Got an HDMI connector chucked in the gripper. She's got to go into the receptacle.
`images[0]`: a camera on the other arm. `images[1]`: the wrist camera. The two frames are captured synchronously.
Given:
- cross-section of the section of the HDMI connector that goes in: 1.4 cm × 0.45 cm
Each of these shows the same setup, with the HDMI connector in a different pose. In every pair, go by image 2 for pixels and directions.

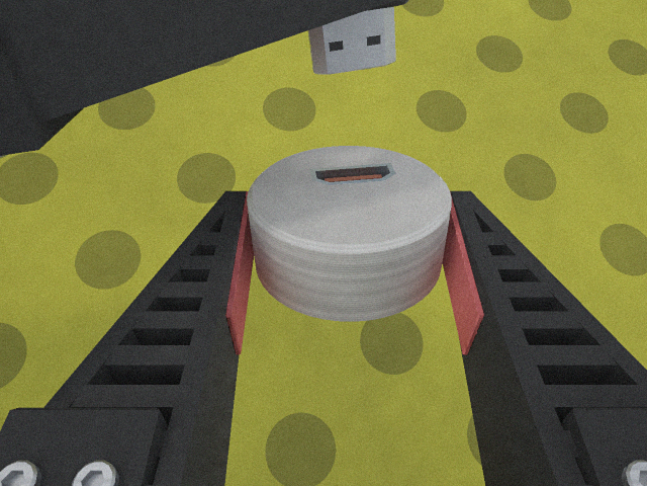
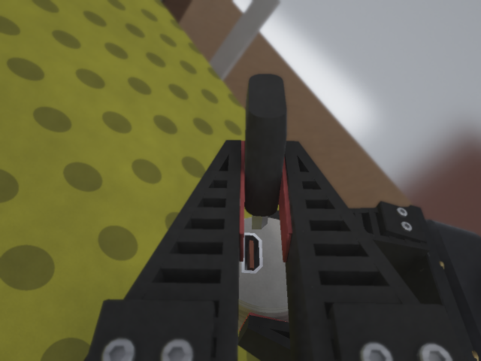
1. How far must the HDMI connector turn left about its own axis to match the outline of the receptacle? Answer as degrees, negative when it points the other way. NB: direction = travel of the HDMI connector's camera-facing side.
0

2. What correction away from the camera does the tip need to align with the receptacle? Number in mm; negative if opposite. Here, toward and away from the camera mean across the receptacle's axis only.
0.1

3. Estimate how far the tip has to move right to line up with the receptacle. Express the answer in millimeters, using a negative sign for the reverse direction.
0.0

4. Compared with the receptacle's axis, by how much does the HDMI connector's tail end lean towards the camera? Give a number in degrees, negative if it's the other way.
6

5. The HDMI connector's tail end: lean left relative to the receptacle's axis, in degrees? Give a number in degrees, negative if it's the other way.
4

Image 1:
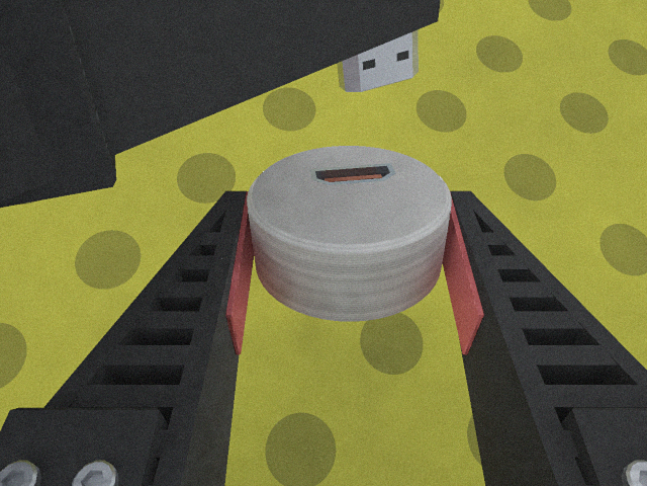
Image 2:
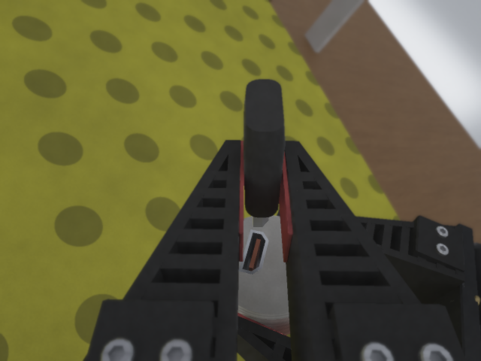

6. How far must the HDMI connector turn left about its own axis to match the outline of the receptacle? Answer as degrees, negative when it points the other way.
14

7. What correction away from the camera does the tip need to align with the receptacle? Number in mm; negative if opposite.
-4.6

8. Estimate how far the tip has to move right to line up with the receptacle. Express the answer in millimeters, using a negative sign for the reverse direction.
-0.7

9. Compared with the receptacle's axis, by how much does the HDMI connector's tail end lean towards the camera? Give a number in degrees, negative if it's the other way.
6

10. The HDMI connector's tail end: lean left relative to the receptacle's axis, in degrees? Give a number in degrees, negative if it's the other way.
1

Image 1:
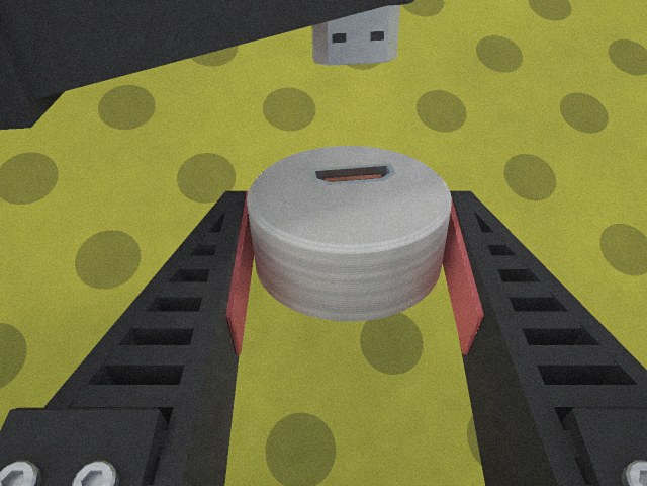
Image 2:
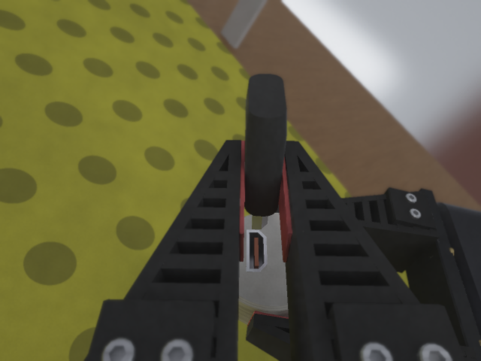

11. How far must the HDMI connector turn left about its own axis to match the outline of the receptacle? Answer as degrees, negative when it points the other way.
0

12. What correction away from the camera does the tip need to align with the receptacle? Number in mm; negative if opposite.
0.0

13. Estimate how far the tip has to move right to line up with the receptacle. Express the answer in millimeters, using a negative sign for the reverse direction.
0.0

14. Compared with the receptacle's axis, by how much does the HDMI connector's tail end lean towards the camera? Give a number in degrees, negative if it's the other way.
0

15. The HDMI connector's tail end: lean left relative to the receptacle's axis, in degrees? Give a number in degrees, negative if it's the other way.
0
